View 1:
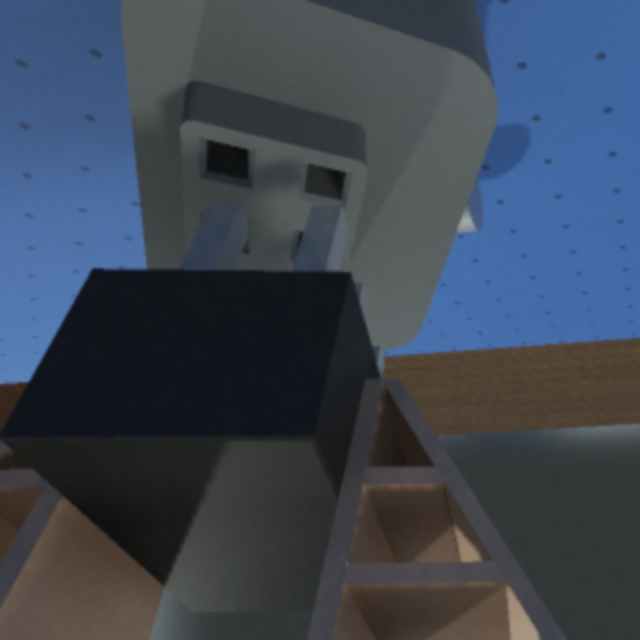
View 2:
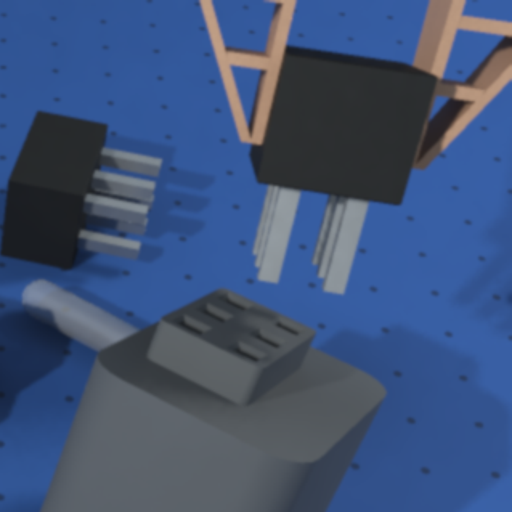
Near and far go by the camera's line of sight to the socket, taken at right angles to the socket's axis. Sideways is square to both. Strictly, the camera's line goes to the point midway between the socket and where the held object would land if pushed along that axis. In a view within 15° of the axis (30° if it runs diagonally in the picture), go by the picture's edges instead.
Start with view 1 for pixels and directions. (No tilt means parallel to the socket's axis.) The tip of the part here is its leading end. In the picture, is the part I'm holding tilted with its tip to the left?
No
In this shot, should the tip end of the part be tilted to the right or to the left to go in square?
It should be tilted to the left.
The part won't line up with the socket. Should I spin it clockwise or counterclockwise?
Spin it 21° clockwise.
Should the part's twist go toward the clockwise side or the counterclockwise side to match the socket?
clockwise
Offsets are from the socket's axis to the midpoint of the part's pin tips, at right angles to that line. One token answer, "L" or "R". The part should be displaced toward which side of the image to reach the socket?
L
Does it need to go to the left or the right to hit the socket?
left
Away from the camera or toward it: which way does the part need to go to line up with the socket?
away
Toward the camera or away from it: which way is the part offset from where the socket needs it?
Toward
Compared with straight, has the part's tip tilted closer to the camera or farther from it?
Farther from the camera.
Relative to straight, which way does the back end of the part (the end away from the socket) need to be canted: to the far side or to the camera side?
Far side
